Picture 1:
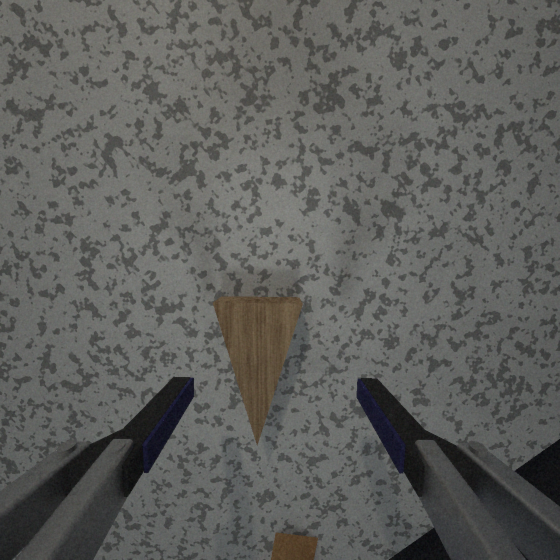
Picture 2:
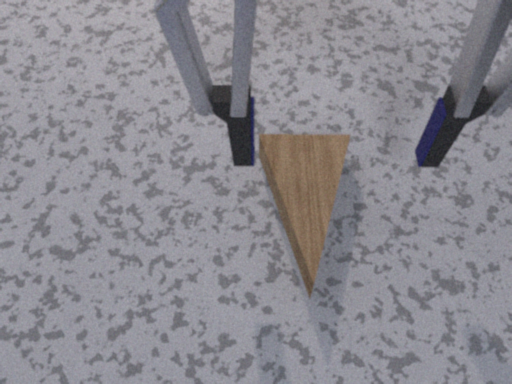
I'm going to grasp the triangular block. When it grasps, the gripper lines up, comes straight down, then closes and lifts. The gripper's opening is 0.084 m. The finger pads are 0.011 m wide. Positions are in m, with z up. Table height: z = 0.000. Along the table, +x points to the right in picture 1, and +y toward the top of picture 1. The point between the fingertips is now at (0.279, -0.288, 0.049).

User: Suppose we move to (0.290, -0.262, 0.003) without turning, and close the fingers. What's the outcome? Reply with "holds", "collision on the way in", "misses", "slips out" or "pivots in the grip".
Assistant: collision on the way in
